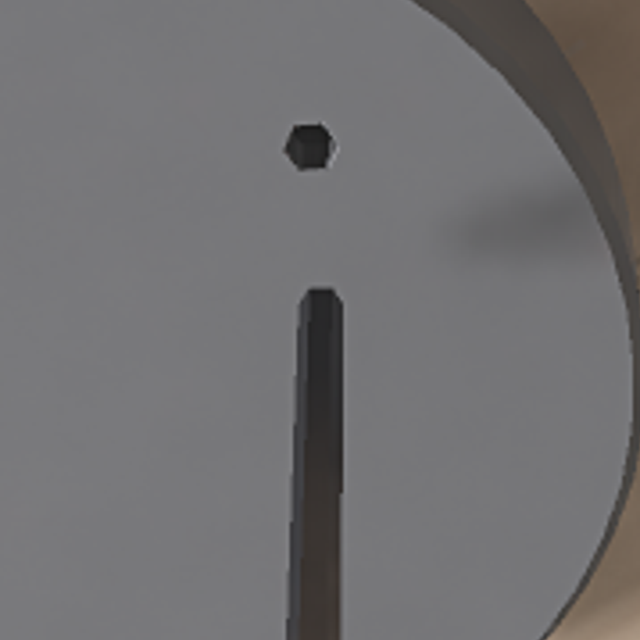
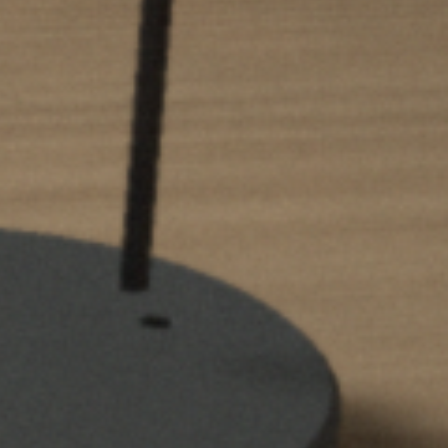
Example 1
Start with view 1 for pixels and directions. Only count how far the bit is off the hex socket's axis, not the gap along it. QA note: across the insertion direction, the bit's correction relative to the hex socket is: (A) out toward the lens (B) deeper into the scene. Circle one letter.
A
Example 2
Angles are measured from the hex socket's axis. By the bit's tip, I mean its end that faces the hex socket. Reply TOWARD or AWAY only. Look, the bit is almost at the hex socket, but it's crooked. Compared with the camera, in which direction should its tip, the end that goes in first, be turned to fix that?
TOWARD
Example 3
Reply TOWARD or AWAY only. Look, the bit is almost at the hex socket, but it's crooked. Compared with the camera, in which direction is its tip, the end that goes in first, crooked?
AWAY
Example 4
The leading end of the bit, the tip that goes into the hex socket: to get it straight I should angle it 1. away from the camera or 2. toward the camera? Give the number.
2
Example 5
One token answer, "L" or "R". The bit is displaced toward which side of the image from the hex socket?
R
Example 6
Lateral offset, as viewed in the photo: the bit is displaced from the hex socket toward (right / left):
Right
